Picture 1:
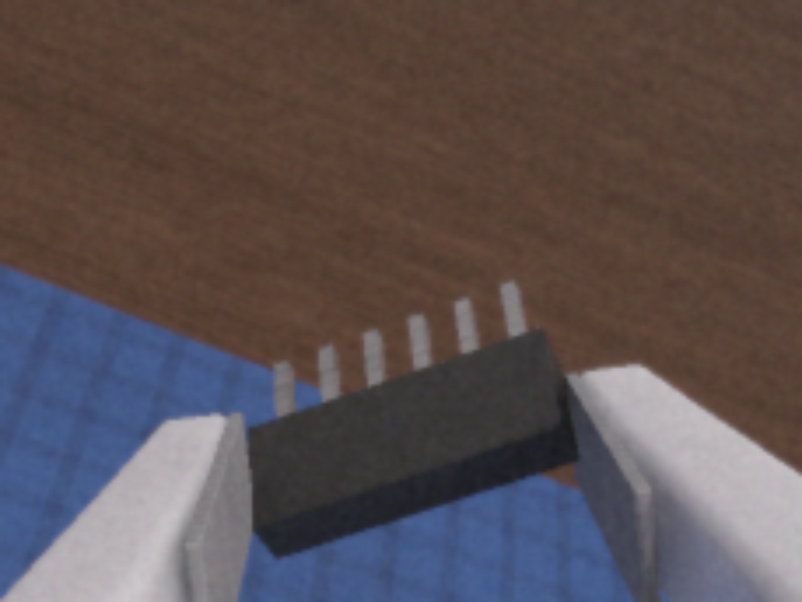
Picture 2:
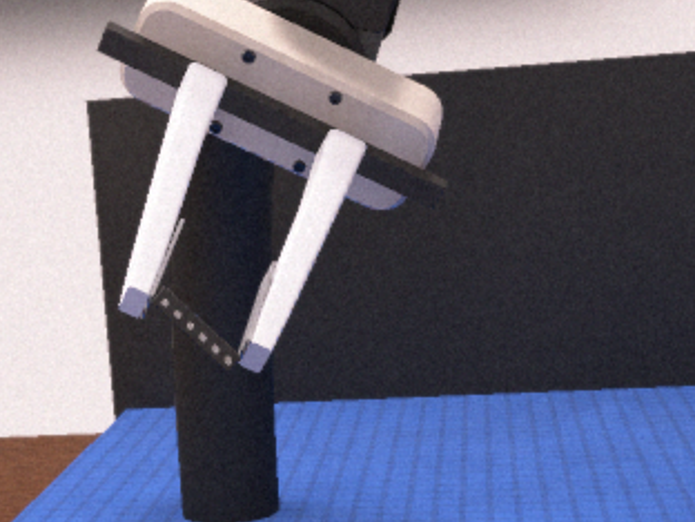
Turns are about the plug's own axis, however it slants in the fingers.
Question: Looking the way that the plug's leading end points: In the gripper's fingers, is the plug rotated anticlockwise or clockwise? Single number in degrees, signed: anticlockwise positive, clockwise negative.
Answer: 18
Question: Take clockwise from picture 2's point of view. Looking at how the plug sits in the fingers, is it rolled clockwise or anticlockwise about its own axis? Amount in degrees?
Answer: 18 degrees clockwise
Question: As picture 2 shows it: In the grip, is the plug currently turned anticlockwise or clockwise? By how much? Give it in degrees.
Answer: 18 degrees clockwise
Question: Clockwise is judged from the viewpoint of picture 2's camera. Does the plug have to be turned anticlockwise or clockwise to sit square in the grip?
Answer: anticlockwise
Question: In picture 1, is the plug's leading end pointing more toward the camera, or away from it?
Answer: away
